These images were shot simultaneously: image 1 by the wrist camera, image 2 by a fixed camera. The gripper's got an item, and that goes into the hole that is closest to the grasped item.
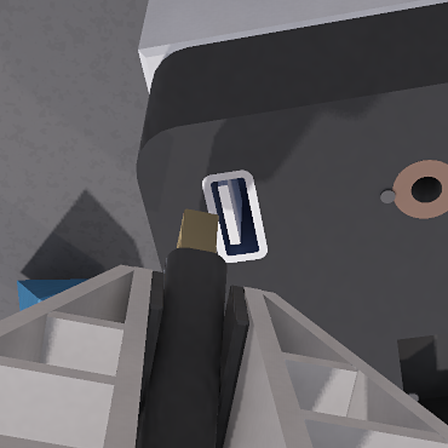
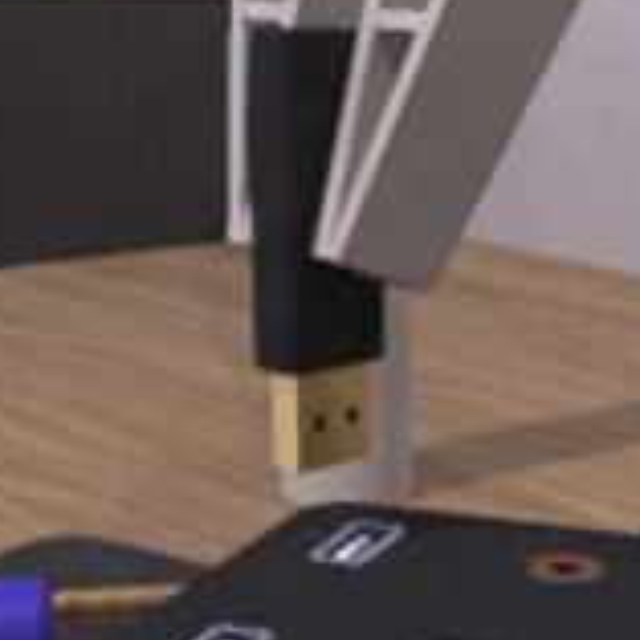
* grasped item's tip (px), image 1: [193, 249]
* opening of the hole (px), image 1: [235, 217]
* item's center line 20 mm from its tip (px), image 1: [183, 342]
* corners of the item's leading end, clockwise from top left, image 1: [184, 207], [219, 213], [202, 288], [169, 282]
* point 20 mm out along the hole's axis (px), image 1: [231, 305]
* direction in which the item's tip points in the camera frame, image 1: [0.06, -0.62, 0.78]
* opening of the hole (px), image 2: [357, 542]
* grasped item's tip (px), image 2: [323, 462]
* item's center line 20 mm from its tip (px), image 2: [320, 295]
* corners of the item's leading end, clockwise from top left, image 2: [272, 468], [346, 449], [372, 456], [299, 475]
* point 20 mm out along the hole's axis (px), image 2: [354, 380]
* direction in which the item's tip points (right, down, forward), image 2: [-0.04, 0.94, 0.33]
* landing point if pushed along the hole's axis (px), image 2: [325, 533]
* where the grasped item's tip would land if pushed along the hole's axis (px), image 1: [197, 212]
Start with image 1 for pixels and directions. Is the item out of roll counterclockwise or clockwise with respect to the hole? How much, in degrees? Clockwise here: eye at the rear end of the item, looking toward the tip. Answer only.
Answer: 22 degrees clockwise
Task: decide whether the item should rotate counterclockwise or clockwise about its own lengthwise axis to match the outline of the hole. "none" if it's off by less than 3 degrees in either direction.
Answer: counterclockwise
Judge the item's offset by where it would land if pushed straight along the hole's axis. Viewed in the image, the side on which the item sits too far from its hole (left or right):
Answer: Left
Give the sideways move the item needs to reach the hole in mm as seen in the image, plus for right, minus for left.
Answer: +5 mm
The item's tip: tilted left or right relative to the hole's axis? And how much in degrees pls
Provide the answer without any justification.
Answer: 0 degrees
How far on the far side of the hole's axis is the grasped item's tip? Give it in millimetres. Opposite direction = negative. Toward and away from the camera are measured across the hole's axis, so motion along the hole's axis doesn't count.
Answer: 0
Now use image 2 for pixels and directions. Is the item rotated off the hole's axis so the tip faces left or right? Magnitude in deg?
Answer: 0 degrees
